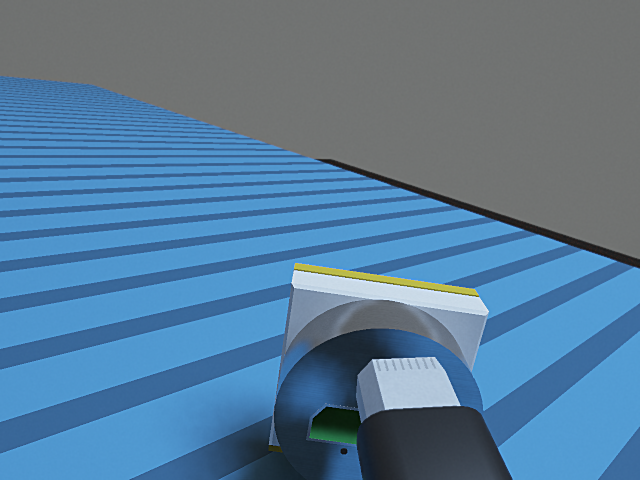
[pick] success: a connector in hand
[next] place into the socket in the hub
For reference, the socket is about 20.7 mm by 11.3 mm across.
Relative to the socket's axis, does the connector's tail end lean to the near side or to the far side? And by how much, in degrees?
9.6 degrees to the far side

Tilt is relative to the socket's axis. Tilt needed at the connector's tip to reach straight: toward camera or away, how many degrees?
Away, 9.6°

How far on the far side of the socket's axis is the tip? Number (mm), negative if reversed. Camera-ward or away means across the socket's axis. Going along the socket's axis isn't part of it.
-26.2

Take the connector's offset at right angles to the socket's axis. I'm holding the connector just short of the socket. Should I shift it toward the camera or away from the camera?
I should shift it away from the camera.

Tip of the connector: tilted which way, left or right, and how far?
4.8° to the left

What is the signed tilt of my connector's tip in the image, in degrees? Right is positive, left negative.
-4.8°

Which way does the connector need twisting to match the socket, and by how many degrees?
Clockwise, 7.6°
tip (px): [401, 376]
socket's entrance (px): [348, 426]
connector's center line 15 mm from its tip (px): [418, 428]
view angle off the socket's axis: 39.3 degrees
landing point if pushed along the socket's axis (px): [392, 338]
